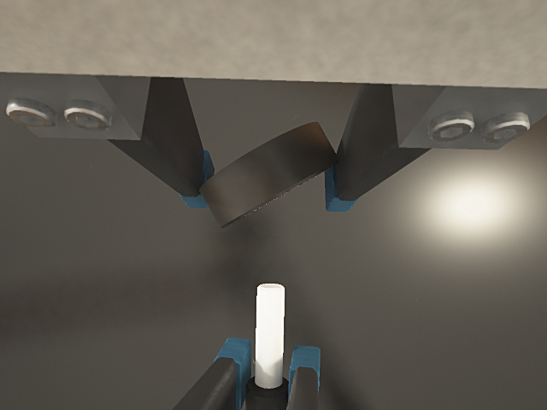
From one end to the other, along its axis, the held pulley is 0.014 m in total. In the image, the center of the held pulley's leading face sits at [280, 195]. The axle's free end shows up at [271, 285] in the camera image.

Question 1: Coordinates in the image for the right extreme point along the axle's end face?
[282, 286]
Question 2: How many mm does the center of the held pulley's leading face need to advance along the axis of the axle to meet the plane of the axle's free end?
30.2 mm
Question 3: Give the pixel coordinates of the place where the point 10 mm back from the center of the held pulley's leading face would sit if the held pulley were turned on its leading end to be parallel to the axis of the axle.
[281, 166]
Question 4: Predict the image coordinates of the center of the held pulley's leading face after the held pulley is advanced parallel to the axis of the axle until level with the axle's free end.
[278, 285]
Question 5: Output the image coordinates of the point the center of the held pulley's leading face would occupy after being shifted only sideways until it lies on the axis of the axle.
[273, 195]
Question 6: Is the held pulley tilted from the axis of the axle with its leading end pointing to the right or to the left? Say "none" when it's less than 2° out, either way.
Right
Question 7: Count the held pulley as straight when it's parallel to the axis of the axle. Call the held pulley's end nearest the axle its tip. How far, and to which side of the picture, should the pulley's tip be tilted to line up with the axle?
31.0° to the left
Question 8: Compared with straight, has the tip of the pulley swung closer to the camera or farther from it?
farther
